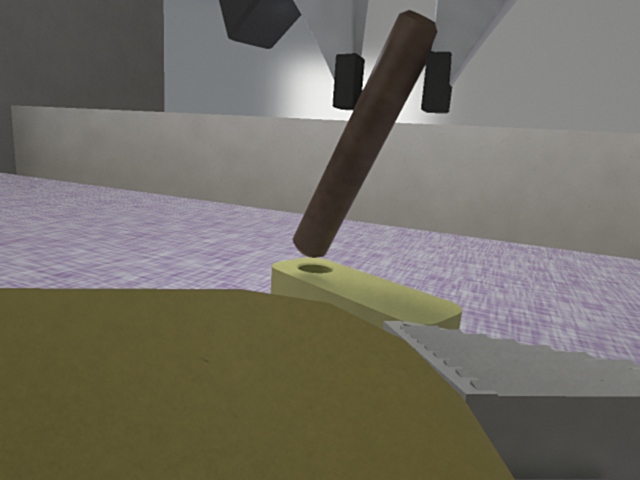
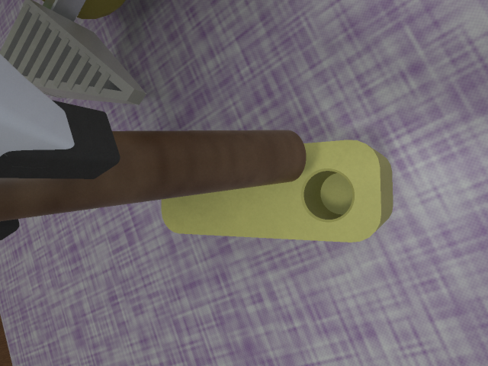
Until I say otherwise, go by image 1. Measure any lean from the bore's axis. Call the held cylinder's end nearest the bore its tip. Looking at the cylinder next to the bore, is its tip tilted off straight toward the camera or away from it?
Its tip is tilted off away from the camera.
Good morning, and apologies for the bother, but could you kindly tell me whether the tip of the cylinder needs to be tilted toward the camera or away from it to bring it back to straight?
Toward
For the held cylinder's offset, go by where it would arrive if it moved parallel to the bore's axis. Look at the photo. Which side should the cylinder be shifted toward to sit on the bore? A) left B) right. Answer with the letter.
B
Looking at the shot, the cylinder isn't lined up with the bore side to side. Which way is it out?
Left
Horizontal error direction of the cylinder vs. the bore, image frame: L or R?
L
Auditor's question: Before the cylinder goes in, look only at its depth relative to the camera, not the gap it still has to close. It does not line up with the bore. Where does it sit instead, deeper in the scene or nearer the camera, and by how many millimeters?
Nearer the camera, 11.6 mm
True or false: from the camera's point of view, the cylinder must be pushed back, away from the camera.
True
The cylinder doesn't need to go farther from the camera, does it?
Yes, it does.
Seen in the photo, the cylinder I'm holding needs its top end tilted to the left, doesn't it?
Yes
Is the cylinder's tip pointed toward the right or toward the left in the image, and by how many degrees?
Toward the left, 20°
